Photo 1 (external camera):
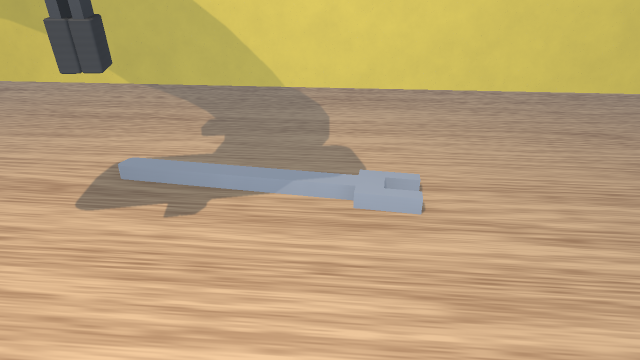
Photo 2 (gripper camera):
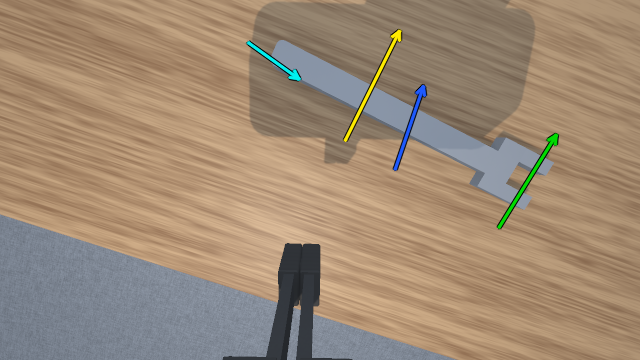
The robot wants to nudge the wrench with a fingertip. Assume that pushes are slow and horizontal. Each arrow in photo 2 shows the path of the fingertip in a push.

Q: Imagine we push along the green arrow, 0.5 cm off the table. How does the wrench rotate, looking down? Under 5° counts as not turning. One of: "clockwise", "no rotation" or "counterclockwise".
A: counterclockwise
